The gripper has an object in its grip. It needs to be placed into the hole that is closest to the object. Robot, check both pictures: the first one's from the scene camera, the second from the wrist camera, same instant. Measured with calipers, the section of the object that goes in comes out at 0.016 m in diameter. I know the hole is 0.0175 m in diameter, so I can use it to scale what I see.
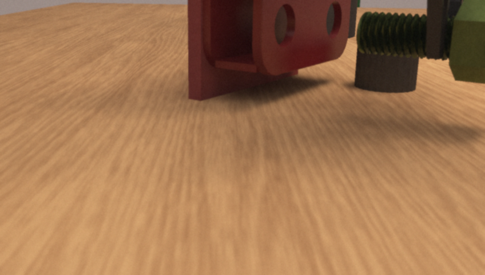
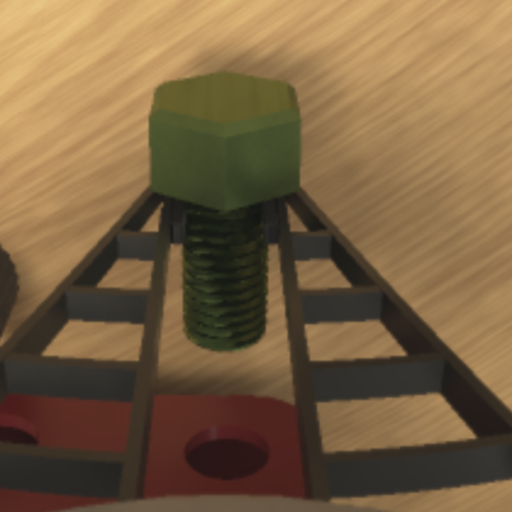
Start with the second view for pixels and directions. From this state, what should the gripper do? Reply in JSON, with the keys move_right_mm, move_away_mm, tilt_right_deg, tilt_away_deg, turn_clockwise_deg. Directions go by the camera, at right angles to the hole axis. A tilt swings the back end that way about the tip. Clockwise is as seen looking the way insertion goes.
{"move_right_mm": 0.4, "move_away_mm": -0.4, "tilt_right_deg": 0, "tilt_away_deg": 0, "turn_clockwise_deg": 0}
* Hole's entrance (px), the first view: (285, 25)
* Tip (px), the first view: (363, 32)
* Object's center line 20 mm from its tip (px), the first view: (416, 36)
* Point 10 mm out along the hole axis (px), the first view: (307, 27)
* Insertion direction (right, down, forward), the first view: [-0.83, -0.17, 0.53]
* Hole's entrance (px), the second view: (227, 452)
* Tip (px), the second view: (225, 330)
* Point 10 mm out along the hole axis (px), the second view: (227, 419)
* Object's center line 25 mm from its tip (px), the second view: (225, 221)
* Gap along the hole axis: 33.9 mm
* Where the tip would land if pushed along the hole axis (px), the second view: (225, 450)
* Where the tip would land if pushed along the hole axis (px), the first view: (285, 26)
